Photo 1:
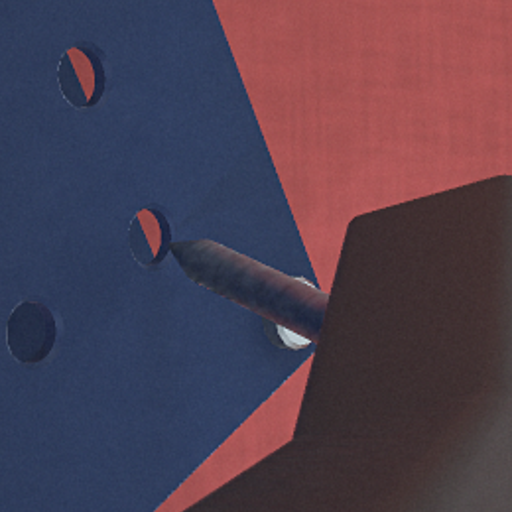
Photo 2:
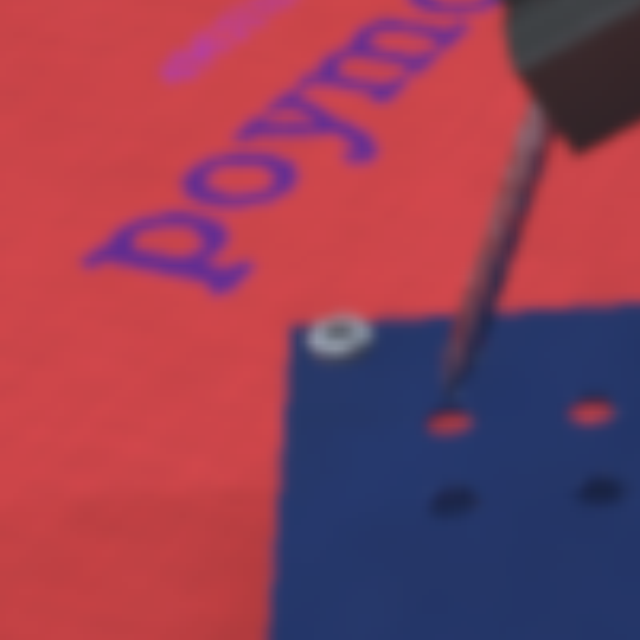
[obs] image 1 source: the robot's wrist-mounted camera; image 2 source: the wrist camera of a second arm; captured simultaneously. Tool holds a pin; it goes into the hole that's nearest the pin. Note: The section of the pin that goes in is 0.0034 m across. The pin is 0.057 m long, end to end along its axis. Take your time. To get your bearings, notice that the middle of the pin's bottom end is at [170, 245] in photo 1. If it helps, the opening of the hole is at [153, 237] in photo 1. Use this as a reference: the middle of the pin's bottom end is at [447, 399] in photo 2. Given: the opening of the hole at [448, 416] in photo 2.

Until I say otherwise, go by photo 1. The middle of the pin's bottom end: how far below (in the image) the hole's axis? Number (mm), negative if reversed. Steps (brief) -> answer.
Tip at [170, 245], hole at [153, 237]
Gap along the axis ≈ 1.5 mm
Pushed straight in, it lands at [157, 245]
Its miss has a component of 8.1 px toward the bottom of the picture
Scale that way ≈ 12.68 px/mm
Offset = 8.1 / 12.68 = 0.6 mm
Answer: 0.6
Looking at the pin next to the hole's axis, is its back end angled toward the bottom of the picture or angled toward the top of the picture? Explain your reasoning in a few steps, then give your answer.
Tip at [170, 245]
20 mm back along its center line: [308, 311]
If it were straight, that would be at [373, 250]
The difference has a component of 61.8 px toward the bottom of the picture
At about 14.14 px/mm, that's 61.8 / 14.14 = 4.4 mm
Its back end leans asin(4.4 / 20) = 13° that way, so its tip points toward the top of the picture
Answer: down
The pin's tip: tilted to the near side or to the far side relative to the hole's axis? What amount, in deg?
far side, 17°
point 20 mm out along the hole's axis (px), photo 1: [354, 240]
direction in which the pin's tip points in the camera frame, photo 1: [-0.63, -0.27, 0.73]
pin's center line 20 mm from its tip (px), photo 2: [506, 223]
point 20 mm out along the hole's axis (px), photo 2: [429, 238]
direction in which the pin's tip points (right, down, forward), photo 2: [-0.37, 0.81, 0.45]
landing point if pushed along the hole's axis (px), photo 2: [448, 411]
